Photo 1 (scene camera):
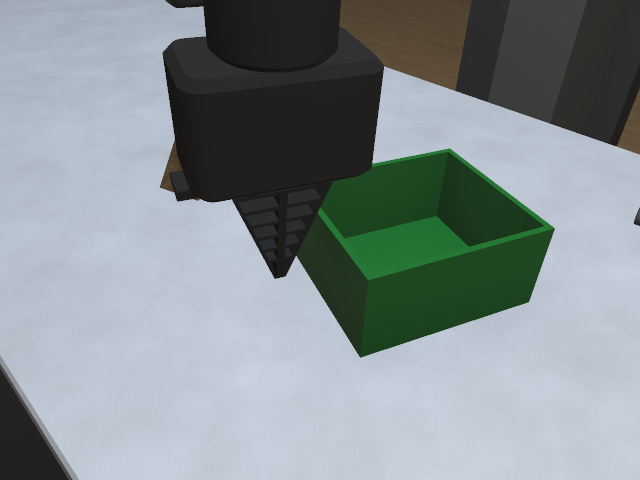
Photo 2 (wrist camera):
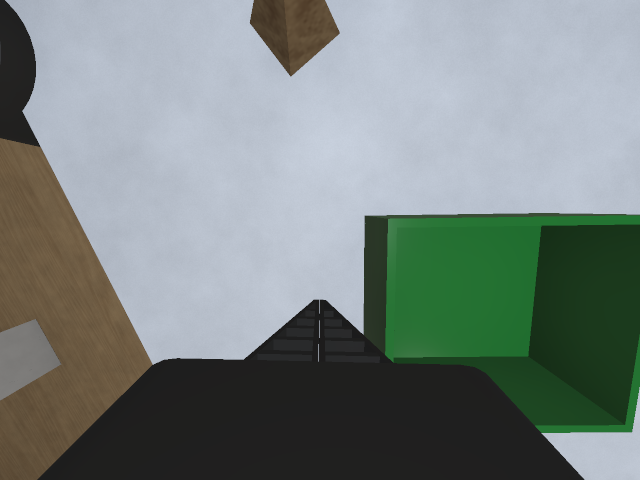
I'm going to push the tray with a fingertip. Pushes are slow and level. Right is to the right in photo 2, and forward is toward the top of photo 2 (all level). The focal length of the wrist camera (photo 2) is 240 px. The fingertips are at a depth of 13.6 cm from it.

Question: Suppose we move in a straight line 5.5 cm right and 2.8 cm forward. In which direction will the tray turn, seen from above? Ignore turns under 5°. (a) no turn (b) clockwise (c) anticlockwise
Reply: b
